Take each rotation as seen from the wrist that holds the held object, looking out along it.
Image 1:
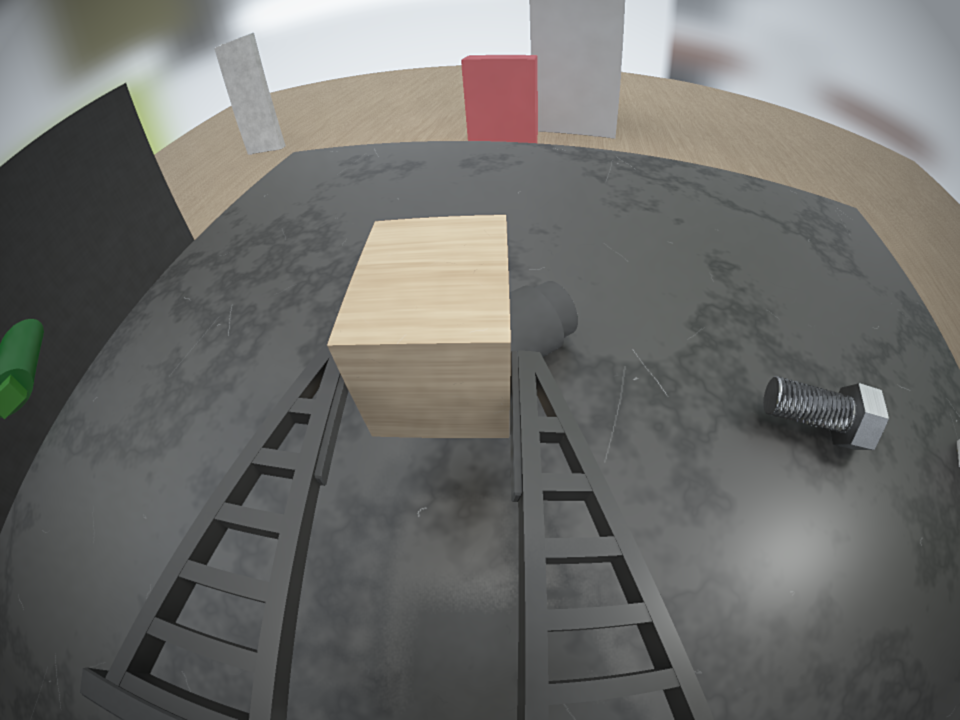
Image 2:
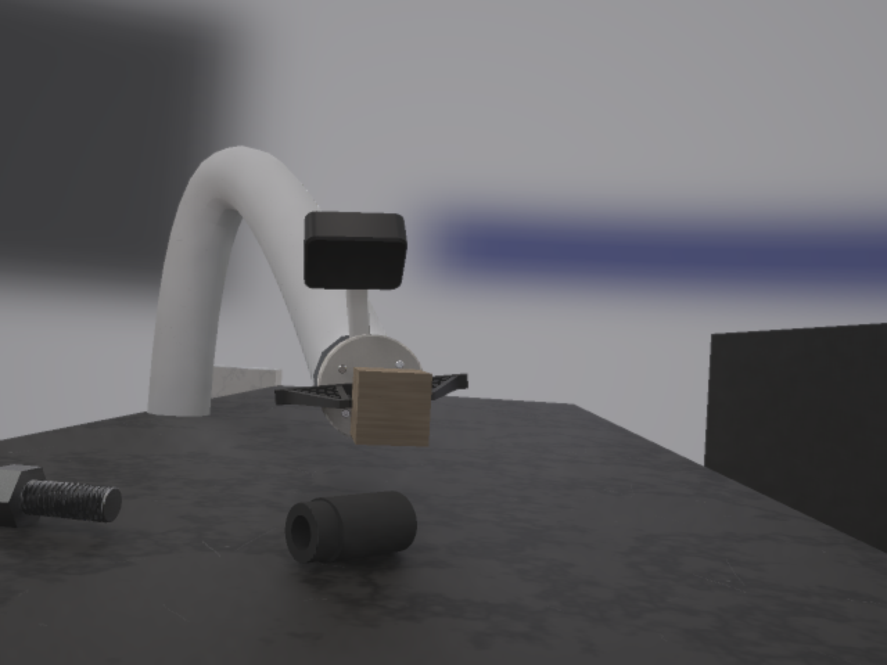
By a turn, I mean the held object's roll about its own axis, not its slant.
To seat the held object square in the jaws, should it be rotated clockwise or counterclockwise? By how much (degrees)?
7° clockwise

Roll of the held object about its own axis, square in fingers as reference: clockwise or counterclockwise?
counterclockwise
